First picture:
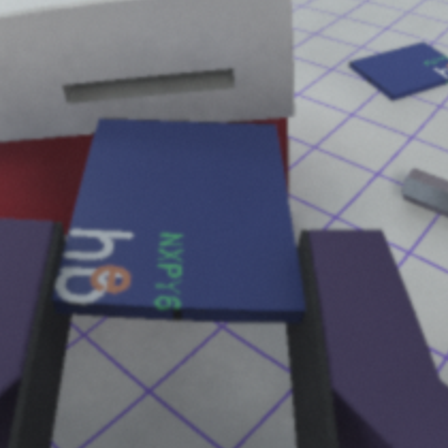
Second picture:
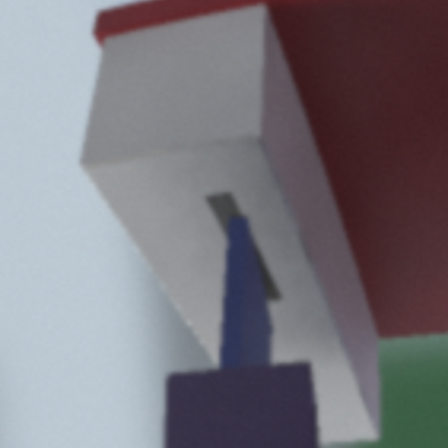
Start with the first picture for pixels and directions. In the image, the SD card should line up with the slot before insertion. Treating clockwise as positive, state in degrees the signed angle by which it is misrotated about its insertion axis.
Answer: +8.2°
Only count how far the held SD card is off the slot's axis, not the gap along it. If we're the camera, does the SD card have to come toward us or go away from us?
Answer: toward us
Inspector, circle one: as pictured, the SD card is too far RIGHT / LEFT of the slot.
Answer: Right
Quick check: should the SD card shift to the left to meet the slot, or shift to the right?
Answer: It should shift to the left.
